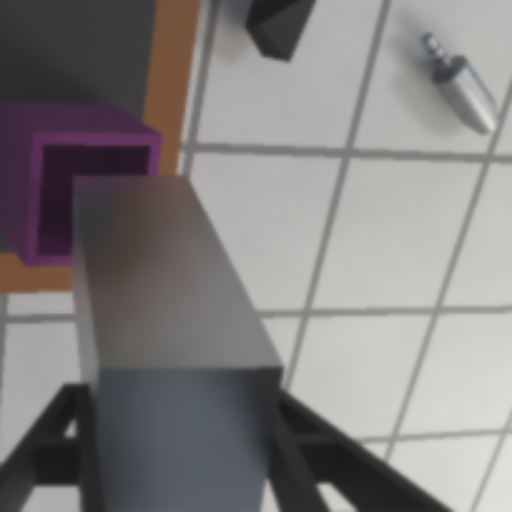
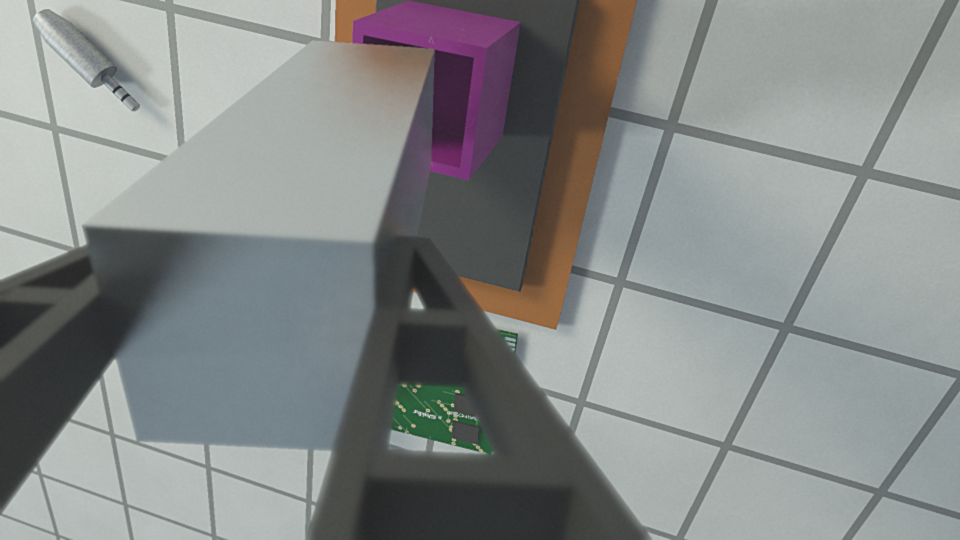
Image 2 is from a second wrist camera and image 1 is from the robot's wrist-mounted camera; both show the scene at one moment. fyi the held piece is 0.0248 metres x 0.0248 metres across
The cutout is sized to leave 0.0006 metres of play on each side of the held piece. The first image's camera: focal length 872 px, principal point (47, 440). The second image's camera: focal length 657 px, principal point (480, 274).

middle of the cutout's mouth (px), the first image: (92, 201)
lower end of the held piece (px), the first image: (127, 230)
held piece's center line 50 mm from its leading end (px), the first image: (152, 327)
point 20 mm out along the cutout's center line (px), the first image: (121, 227)
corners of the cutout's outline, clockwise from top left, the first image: (43, 144), (151, 145), (137, 253), (36, 256)
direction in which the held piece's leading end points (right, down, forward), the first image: [-0.01, -0.54, 0.84]
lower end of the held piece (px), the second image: (374, 105)
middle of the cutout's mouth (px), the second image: (413, 103)
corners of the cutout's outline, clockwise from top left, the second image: (363, 34), (474, 57), (459, 168), (358, 144)
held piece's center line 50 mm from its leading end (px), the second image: (326, 195)
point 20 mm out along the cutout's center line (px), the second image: (380, 128)
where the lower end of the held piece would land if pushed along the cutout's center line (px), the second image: (398, 89)
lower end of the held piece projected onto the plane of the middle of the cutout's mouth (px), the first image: (107, 212)
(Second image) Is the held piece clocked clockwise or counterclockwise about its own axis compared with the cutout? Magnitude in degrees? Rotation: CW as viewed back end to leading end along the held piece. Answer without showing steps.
counterclockwise, 4 deg
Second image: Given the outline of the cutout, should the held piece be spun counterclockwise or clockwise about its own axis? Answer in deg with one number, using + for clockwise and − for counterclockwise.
+4
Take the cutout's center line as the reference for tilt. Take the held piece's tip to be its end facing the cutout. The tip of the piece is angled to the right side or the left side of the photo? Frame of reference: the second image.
It is angled to the left side.
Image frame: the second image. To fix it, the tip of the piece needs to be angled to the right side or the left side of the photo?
It needs to be angled to the right side.
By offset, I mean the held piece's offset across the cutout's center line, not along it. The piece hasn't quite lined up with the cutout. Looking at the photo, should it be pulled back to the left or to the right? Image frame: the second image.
It should be pulled back to the right.
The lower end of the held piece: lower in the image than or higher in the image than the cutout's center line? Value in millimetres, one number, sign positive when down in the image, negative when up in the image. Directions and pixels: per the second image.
-3.0
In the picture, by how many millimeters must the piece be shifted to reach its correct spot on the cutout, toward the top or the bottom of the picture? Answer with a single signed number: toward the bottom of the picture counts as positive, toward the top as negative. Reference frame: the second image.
+3.0 mm
